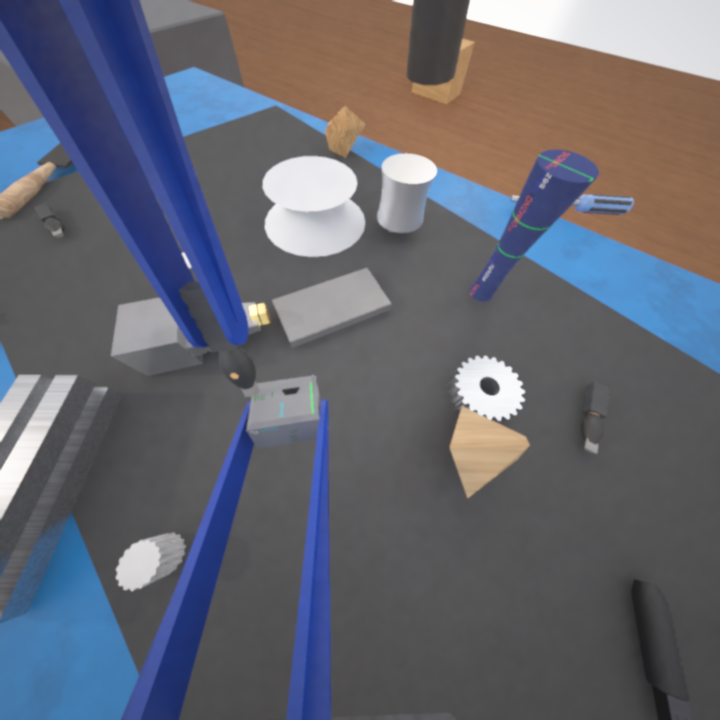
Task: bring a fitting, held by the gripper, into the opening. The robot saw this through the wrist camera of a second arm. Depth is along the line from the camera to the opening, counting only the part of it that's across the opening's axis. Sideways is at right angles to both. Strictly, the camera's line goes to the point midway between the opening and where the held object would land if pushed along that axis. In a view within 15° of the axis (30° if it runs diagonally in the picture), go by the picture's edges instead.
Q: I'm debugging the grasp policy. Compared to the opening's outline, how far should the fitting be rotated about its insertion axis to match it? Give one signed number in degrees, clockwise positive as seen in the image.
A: -7.7°

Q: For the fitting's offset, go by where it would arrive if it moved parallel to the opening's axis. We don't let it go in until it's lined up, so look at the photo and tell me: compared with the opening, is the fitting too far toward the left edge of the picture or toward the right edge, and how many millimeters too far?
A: Toward the left edge, 14.7 mm

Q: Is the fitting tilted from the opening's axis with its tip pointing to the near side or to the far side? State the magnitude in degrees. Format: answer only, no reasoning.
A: near side, 5.7 degrees

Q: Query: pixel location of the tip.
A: [251, 393]

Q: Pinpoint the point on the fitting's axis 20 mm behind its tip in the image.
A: [233, 356]

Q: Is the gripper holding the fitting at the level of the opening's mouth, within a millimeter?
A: yes

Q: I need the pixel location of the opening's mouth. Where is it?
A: [290, 391]

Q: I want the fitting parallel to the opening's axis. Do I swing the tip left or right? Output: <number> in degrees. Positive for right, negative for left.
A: -0.2

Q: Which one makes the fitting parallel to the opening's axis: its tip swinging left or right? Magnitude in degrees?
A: left, 0.2 degrees

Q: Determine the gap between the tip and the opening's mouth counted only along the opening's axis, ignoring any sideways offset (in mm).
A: 0.4 mm

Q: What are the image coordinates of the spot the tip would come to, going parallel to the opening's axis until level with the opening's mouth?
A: [251, 394]
